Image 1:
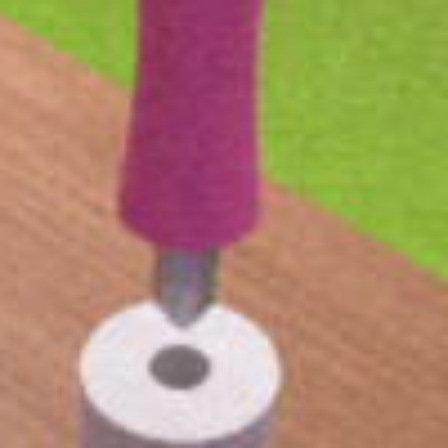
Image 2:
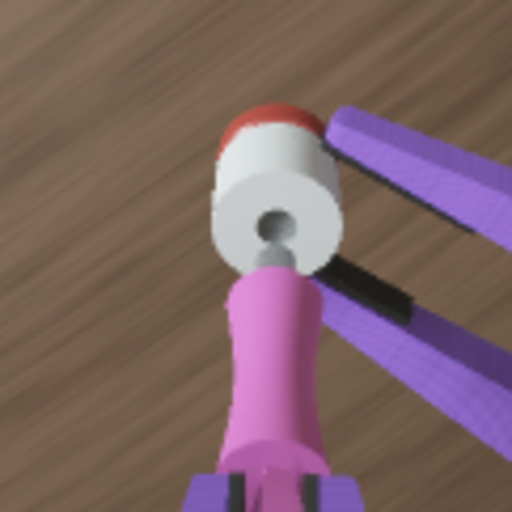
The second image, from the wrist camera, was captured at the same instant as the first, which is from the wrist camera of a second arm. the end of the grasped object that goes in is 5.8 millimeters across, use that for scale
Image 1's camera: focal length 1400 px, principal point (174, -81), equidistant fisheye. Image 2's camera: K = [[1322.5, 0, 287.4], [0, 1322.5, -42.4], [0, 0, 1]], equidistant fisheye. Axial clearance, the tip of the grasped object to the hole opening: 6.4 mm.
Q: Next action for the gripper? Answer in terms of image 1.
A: It's lined up and straight, so guide it straight in.
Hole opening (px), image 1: (180, 367)
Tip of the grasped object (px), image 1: (182, 320)
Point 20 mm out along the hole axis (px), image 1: (188, 209)
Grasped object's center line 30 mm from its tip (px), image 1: (197, 53)
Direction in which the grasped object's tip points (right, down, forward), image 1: [-0.04, 0.88, 0.47]
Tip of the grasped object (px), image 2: (276, 250)
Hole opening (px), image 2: (276, 227)
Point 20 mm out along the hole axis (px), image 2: (275, 304)
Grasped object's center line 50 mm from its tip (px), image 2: (273, 487)
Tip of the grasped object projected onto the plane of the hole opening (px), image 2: (276, 227)
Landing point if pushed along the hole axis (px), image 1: (180, 367)
